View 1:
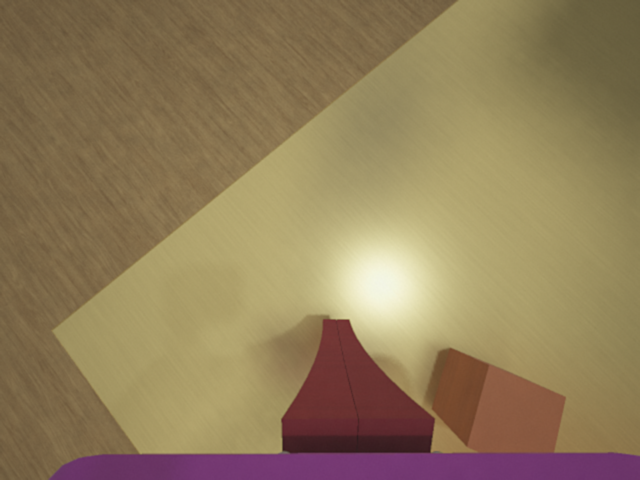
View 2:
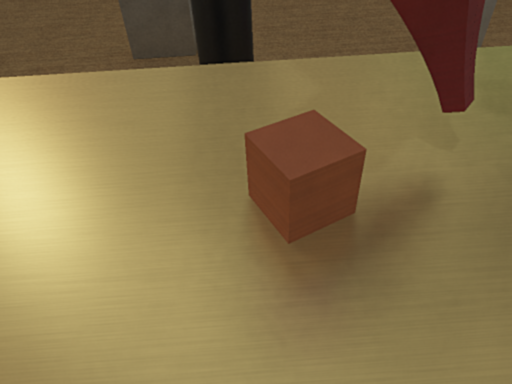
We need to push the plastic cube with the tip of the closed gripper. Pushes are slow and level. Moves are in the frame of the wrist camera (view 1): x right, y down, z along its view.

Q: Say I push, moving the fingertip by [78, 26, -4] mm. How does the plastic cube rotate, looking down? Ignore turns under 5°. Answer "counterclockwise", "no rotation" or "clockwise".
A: clockwise
